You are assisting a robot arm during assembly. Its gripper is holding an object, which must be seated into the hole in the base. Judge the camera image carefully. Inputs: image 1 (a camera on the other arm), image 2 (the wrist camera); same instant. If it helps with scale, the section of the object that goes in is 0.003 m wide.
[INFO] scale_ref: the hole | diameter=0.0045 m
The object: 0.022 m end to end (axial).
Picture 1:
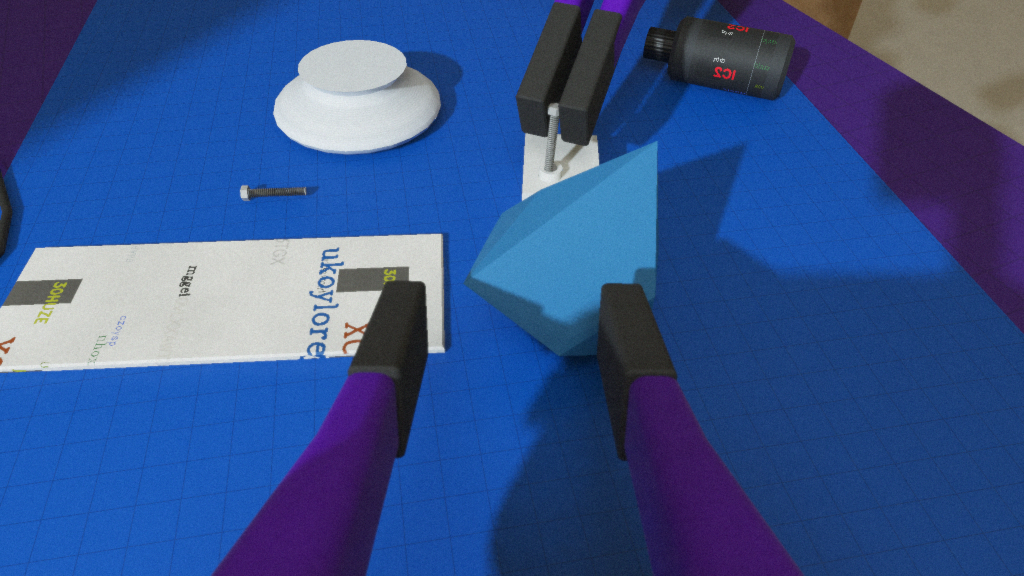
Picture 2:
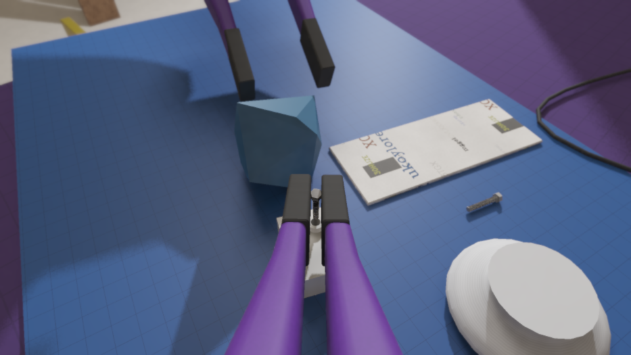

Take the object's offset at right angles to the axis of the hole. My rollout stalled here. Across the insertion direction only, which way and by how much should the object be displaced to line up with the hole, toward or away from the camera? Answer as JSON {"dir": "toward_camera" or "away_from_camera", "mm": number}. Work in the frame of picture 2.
{"dir": "toward_camera", "mm": 3}
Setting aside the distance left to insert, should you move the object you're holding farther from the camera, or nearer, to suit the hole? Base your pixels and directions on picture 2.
Nearer
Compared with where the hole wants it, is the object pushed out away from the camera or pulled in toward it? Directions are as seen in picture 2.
Pushed out
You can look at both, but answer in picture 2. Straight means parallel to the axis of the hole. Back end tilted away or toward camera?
toward
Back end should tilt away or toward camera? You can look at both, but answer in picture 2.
away
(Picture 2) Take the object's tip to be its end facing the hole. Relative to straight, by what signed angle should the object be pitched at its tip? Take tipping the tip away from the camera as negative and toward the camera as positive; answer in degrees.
+10°
